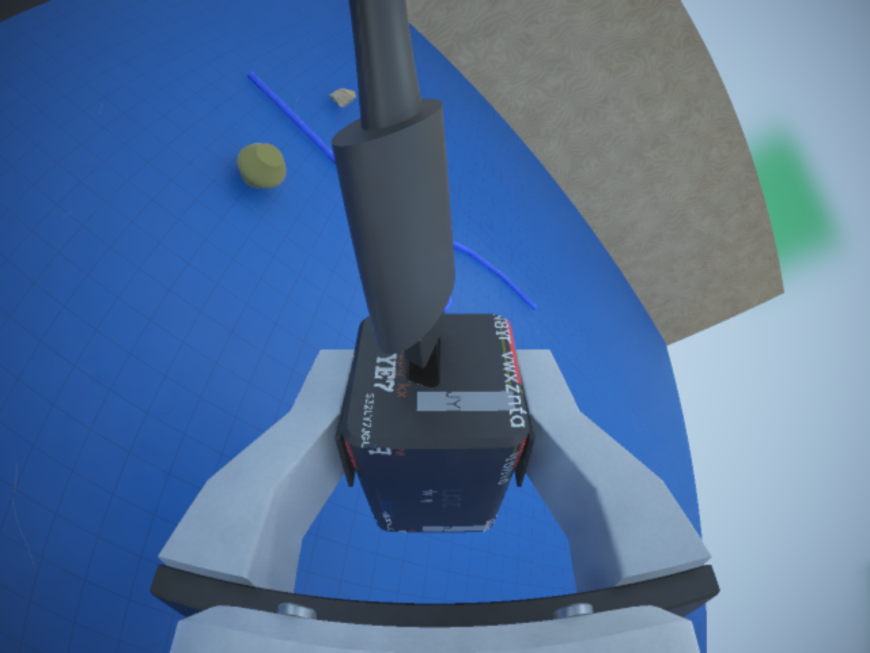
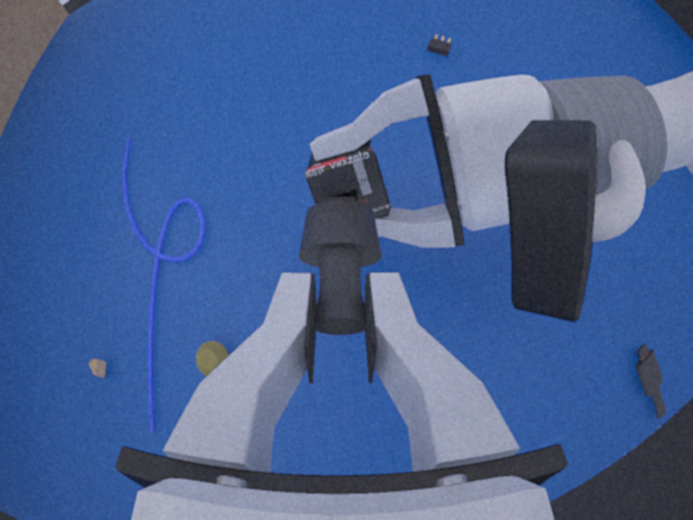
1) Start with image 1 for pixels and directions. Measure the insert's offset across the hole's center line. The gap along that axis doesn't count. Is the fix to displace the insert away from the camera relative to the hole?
No
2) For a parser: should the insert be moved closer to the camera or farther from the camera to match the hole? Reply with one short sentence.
It should be moved closer to the camera.
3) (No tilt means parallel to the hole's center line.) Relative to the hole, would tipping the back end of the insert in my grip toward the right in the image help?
Yes
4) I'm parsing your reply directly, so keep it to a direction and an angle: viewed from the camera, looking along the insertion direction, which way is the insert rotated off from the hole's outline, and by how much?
clockwise 18°
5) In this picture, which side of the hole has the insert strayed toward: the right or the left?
It has strayed toward the right.
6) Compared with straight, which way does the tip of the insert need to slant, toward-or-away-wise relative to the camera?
Away from the camera
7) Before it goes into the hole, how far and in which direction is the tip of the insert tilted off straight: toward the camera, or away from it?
3° toward the camera
